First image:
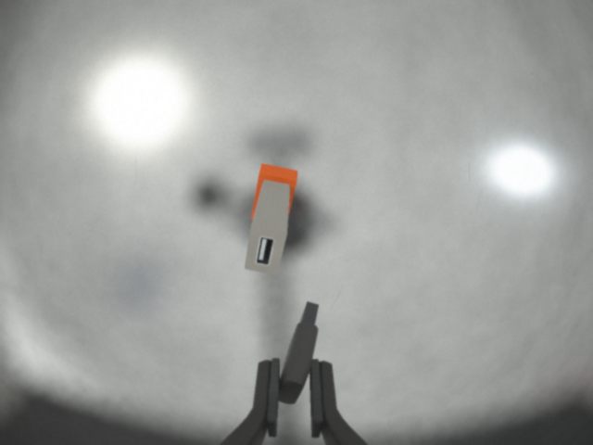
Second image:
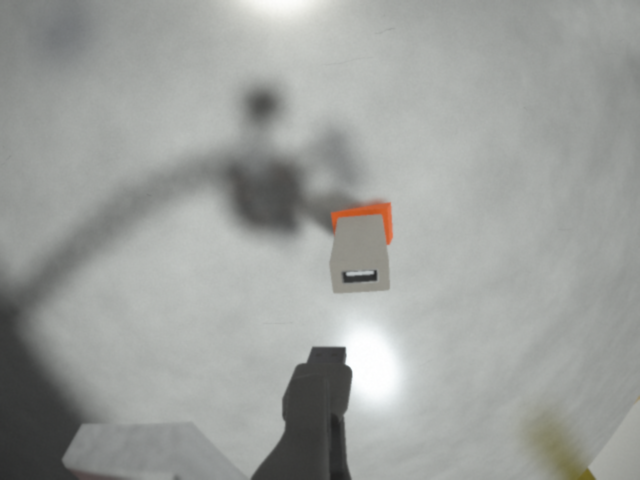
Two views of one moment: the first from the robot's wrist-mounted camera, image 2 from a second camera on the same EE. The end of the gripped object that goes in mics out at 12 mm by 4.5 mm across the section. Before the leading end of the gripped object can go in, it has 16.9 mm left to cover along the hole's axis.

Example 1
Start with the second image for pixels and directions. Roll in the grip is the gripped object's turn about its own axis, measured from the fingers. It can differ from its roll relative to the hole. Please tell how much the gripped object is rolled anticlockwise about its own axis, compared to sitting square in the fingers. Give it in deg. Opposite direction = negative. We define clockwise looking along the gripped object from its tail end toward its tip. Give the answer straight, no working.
-10.9
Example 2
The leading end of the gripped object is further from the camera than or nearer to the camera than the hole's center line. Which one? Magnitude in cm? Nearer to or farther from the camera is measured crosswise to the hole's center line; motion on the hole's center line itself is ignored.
further, 2.1 cm
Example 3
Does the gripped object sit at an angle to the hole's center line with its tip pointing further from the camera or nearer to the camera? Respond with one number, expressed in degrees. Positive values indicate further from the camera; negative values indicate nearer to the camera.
10.0
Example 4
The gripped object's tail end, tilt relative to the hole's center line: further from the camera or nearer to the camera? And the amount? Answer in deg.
nearer, 10.0°
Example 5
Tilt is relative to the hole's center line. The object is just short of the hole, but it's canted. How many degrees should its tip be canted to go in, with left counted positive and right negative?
+3.7°
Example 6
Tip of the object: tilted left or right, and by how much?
Right by 3.7°
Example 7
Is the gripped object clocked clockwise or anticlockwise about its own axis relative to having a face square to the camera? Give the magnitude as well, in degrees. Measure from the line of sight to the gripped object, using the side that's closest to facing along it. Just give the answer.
anticlockwise, 18.1°
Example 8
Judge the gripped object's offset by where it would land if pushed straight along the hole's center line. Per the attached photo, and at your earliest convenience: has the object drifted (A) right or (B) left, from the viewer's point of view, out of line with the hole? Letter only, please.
B
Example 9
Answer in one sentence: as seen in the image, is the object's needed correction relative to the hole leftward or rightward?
Its needed correction is rightward.
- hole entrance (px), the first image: (264, 251)
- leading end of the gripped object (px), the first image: (309, 313)
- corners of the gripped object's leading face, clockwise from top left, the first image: (307, 300), (319, 304), (311, 324), (299, 321)
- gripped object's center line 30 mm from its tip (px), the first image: (292, 382)
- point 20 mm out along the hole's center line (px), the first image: (259, 286)
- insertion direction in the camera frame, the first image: [0.02, -0.50, 0.87]
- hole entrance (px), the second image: (360, 276)
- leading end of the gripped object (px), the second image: (329, 351)
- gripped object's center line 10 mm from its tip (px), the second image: (324, 368)
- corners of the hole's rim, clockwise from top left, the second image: (342, 271), (377, 269), (377, 281), (343, 283)
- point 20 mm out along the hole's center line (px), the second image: (359, 310)
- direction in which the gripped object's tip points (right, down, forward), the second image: [0.19, -0.25, 0.95]
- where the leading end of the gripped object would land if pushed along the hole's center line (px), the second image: (333, 321)
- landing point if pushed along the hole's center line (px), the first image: (308, 282)
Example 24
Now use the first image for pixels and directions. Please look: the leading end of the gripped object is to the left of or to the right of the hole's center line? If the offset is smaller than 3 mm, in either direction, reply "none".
right
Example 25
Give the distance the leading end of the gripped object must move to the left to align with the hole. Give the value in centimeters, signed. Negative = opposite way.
1.8
